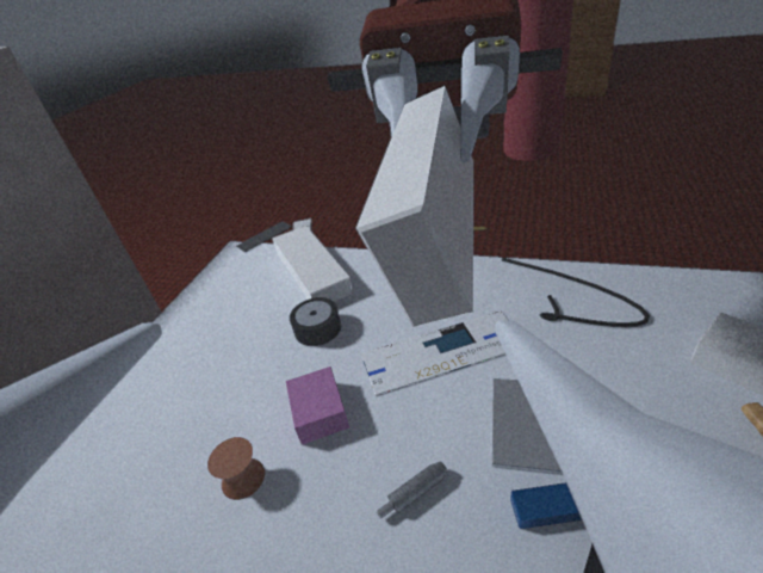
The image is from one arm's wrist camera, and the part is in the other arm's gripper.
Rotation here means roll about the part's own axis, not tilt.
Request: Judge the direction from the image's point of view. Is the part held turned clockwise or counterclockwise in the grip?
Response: Counterclockwise
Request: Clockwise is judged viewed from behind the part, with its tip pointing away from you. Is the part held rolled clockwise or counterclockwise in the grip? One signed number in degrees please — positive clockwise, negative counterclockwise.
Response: 19
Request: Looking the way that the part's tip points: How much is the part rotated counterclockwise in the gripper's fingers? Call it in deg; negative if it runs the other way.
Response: -19
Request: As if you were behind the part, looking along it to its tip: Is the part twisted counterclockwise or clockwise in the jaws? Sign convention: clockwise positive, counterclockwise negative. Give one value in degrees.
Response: 19
